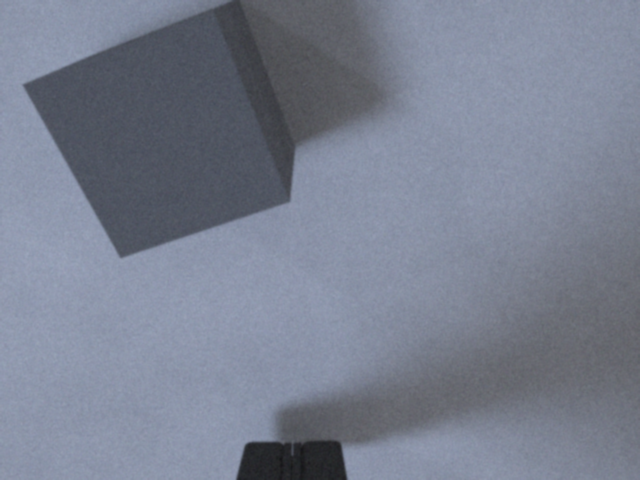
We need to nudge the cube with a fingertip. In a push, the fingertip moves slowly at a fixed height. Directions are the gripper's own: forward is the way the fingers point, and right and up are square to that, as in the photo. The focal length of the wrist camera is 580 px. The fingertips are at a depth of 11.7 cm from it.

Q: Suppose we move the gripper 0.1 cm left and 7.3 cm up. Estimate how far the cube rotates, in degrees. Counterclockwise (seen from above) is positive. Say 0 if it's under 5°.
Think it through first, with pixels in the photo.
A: The push goes from (293, 461) to (272, 94).
In the photo, it goes mostly up.
The center of mass is at (182, 121). Projected to the push's height, it's at (188, 114).
The push's line passes right of the center of mass.
Pushing up, right of the center of mass, turns it counterclockwise.
Answer: 27

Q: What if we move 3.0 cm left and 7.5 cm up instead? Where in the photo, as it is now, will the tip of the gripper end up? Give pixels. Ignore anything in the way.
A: (72, 85)
